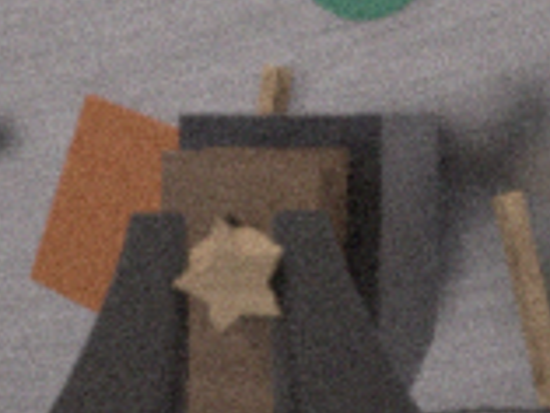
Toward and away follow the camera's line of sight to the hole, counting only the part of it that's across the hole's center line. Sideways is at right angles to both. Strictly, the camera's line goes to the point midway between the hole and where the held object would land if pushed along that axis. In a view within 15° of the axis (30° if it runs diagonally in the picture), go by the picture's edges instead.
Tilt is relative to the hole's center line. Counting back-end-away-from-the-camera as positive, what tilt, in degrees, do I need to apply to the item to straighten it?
21 degrees
